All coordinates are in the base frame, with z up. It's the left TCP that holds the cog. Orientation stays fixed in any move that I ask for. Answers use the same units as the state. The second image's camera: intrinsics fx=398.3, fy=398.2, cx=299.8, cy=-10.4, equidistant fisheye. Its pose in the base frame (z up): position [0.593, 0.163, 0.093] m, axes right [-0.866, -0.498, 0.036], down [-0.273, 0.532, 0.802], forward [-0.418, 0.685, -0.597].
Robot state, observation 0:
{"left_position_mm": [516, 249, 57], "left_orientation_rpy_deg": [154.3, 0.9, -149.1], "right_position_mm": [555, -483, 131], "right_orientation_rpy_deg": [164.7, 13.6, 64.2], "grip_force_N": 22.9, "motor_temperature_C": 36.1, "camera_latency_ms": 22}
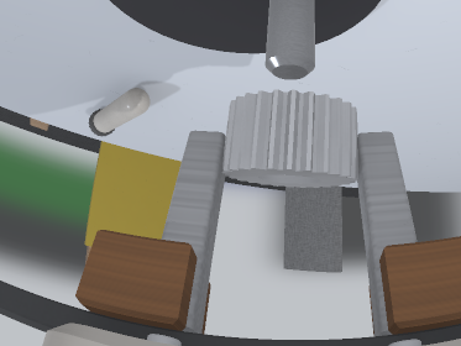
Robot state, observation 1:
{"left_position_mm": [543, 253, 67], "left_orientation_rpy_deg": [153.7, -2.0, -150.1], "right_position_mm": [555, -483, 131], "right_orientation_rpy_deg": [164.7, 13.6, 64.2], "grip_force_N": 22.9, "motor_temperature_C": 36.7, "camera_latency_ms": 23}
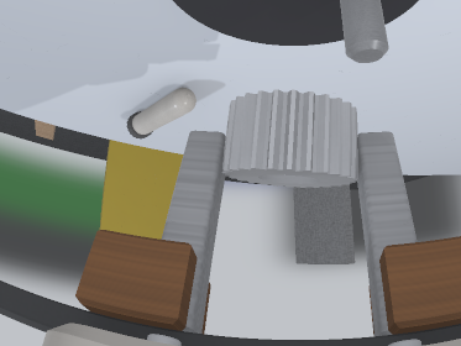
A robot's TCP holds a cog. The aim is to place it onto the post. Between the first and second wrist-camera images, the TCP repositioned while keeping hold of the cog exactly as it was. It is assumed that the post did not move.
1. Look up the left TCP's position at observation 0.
[516, 249, 57]

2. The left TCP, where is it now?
[543, 253, 67]

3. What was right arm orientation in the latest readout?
[164.7, 13.6, 64.2]
